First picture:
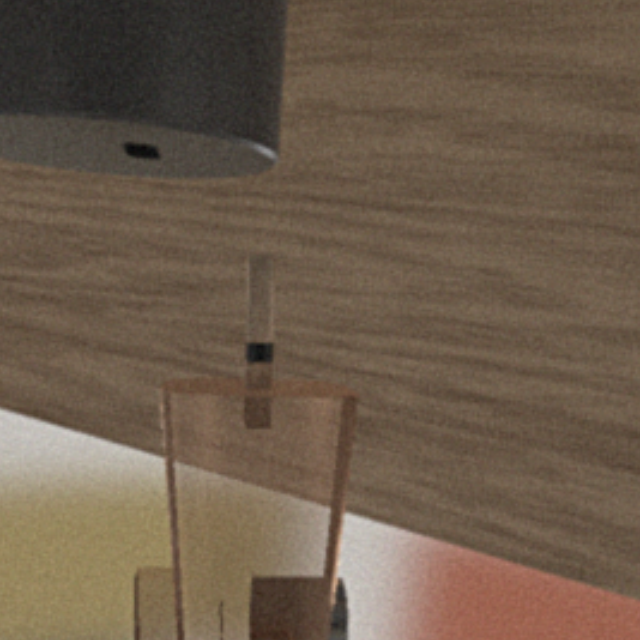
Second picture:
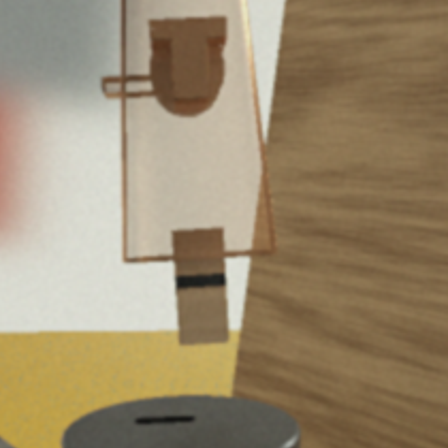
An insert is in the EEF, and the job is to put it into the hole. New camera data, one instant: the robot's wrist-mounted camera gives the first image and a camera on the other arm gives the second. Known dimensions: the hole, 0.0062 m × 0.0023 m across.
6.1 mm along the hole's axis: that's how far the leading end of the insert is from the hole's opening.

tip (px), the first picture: (260, 256)
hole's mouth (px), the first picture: (141, 151)
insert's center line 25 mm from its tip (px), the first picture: (253, 572)
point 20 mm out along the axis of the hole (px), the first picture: (134, 441)
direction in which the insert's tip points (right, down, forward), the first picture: [0.03, -0.98, -0.20]
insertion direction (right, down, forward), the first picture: [0.06, -0.97, -0.23]
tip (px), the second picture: (204, 343)
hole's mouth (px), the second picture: (165, 419)
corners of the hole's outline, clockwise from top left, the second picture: (135, 417), (194, 415), (195, 422), (134, 424)
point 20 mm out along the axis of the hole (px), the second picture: (156, 223)
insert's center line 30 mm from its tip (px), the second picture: (187, 65)
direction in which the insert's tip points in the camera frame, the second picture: [0.06, 0.98, 0.17]
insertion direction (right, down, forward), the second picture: [0.03, 0.98, 0.20]
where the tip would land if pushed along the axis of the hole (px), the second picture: (205, 395)
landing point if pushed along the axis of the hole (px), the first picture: (265, 171)
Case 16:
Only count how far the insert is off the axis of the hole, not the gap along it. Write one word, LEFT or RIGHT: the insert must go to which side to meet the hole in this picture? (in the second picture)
LEFT
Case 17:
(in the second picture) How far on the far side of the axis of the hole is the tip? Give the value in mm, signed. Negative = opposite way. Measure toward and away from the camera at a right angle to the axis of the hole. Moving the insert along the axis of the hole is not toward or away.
8.8
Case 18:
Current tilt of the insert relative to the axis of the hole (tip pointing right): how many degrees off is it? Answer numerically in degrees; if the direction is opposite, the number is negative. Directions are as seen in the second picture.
2
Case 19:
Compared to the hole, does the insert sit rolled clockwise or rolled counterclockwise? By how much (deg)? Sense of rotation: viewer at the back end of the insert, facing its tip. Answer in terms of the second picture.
0 degrees
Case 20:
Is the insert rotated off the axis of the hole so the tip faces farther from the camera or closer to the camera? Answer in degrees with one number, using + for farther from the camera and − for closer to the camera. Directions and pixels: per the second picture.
-2
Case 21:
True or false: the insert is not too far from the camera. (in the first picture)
False
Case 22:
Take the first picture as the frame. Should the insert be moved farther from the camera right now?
No
